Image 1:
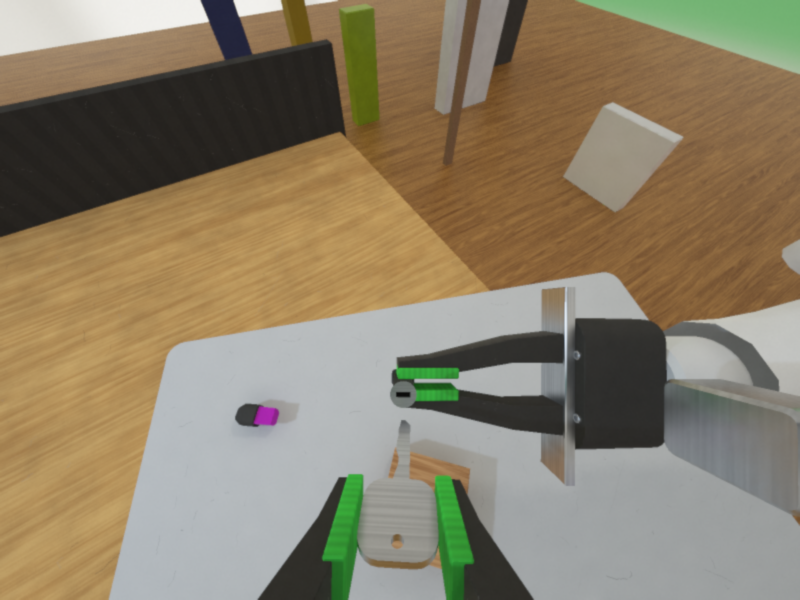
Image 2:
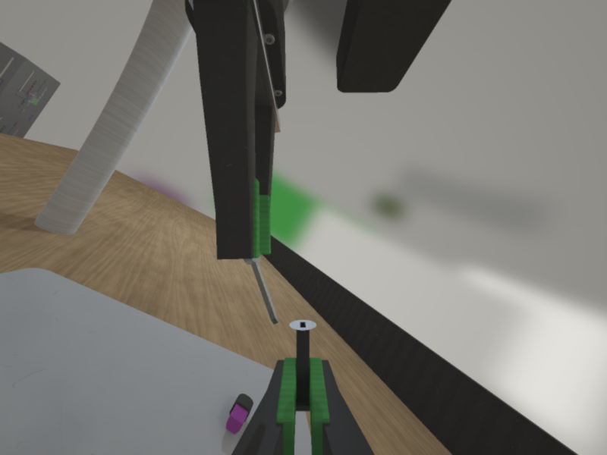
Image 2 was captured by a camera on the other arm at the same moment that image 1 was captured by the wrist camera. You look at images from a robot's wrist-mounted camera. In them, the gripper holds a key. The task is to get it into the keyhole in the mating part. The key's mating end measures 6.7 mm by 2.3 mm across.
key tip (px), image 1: (403, 421)
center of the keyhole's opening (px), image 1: (403, 394)
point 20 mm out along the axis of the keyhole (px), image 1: (403, 410)
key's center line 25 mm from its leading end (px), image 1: (400, 469)
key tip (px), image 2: (276, 322)
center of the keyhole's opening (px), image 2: (302, 324)
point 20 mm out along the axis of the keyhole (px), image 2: (302, 281)
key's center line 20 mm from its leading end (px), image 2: (261, 282)
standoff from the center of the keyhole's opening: 1.0 mm
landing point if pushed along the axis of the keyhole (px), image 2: (276, 325)
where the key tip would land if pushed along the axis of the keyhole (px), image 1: (403, 421)
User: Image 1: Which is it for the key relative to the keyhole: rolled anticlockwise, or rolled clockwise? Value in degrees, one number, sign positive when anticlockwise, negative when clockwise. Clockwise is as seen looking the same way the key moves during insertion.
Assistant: 0
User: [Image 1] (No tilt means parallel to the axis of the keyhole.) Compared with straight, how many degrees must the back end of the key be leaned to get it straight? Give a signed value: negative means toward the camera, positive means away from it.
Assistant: -21°
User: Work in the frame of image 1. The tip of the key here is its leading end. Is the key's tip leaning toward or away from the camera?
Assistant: It's leaning toward the camera.
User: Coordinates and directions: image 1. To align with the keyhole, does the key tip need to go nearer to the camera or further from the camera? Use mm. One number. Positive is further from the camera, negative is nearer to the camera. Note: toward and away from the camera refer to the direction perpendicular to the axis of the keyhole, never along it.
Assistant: -12.5
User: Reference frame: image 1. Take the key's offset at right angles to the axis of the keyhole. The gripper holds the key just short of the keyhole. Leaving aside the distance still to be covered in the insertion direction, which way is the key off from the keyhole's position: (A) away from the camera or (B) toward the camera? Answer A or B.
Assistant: A
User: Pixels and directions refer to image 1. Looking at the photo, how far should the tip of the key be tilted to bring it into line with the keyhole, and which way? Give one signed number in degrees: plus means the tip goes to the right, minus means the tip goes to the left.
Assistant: -3°
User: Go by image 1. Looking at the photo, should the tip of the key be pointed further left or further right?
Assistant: It should be pointed further left.
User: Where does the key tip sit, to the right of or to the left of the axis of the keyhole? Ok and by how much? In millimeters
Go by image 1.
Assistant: left, 0.2 mm
